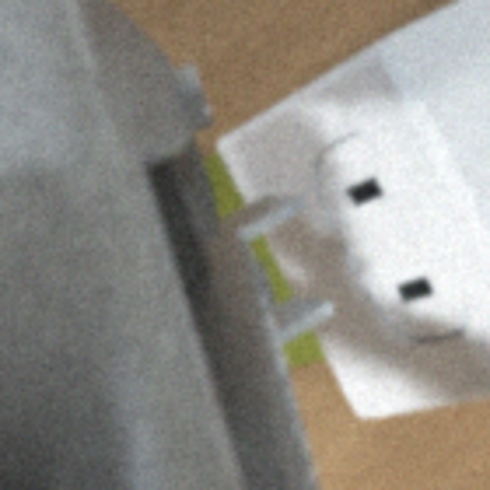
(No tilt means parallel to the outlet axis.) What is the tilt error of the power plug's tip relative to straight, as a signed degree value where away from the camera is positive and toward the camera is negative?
+12°
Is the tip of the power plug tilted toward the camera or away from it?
away
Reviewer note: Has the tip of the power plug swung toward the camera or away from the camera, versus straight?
The tip has swung 12° away from the camera.
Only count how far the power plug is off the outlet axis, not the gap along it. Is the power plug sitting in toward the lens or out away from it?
out
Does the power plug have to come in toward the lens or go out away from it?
in
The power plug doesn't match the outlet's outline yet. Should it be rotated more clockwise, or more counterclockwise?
It should be rotated more counterclockwise.
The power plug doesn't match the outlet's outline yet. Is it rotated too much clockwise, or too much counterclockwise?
It's rotated too much clockwise.
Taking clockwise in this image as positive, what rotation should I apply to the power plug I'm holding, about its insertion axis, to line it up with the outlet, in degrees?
-18°
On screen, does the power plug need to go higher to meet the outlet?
No
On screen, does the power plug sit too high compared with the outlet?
Yes
